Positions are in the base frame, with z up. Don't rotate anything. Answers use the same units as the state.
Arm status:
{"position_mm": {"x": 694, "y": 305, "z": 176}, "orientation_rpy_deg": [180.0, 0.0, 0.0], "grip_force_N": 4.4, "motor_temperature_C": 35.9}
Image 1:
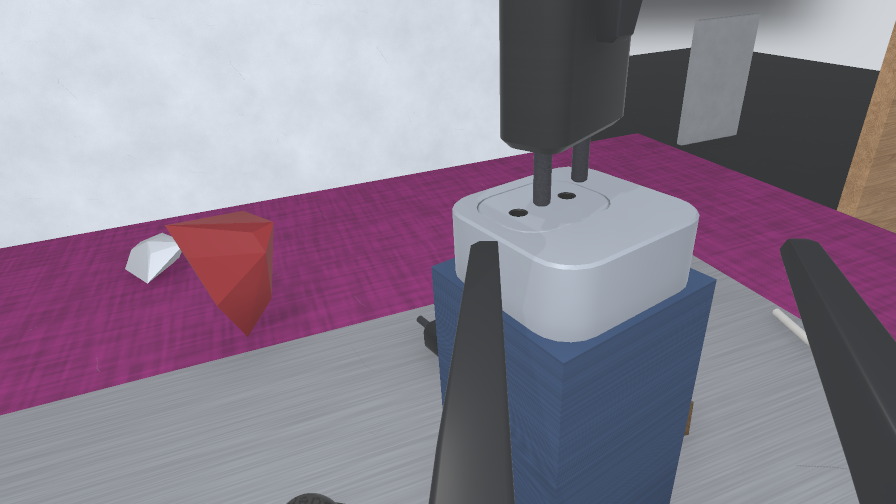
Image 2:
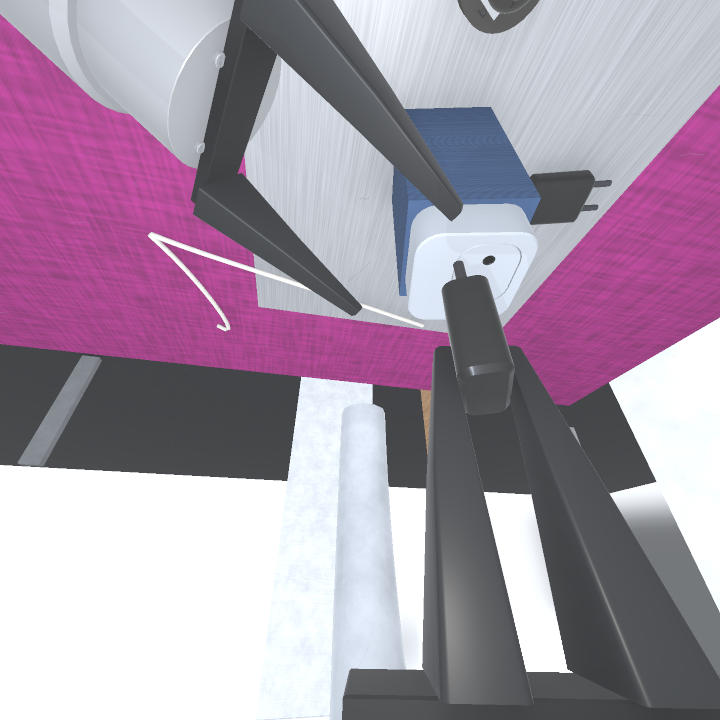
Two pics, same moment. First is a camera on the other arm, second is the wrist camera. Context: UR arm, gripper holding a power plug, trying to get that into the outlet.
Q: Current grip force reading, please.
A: 4.4 N

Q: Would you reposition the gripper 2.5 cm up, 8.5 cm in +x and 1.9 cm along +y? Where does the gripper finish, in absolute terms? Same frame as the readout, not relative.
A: {"x": 779, "y": 324, "z": 201}

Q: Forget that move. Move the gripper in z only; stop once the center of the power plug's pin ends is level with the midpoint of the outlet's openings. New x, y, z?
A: {"x": 694, "y": 305, "z": 165}
